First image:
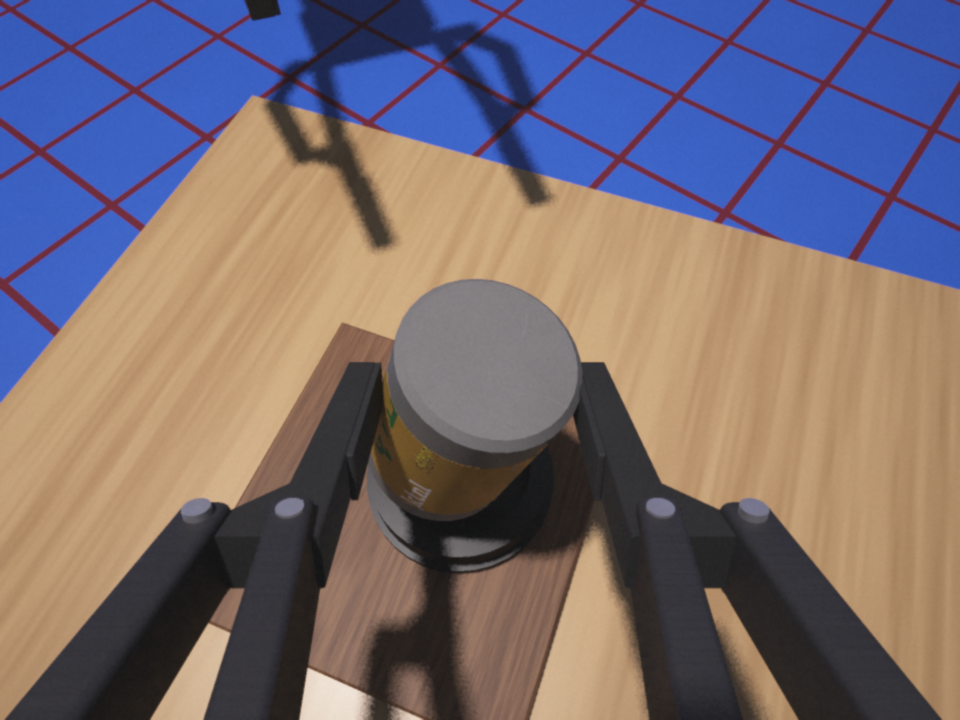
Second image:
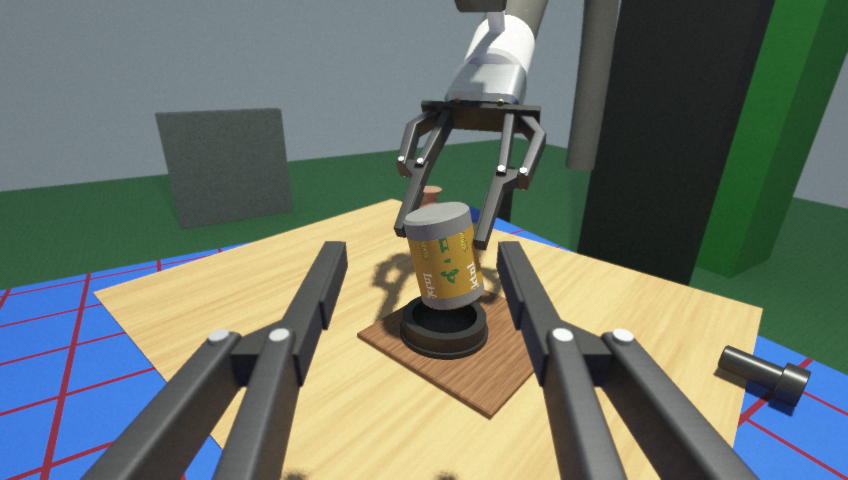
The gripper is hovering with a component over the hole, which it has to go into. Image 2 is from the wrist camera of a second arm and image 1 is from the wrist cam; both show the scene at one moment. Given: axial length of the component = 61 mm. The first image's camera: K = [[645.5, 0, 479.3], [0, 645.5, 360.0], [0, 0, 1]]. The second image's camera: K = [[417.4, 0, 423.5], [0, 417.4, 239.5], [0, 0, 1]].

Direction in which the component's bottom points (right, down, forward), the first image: [-0.25, 0.46, 0.85]
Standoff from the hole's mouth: 16 mm
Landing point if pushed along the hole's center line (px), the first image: (442, 467)
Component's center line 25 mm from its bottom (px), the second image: (446, 262)
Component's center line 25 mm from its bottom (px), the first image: (457, 418)
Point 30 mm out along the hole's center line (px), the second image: (446, 276)
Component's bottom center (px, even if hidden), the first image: (439, 450)

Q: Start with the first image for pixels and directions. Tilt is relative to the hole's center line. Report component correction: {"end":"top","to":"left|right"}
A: {"end":"top","to":"left"}

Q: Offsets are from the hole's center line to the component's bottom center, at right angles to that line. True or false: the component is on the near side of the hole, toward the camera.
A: True

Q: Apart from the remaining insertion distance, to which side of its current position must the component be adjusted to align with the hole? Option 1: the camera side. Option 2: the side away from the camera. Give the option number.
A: 2
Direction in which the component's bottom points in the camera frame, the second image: [0.21, 0.93, 0.30]

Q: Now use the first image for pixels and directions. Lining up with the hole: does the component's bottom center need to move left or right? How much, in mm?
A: 6 mm right
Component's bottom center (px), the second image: (453, 295)
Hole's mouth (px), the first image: (459, 463)
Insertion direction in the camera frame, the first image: [0.00, 0.49, 0.87]

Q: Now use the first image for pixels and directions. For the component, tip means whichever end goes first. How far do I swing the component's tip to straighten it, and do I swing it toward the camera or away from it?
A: 3°, toward the camera

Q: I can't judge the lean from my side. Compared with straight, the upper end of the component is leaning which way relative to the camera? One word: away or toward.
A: toward
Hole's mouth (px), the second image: (444, 313)
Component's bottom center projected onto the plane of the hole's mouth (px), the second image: (452, 314)
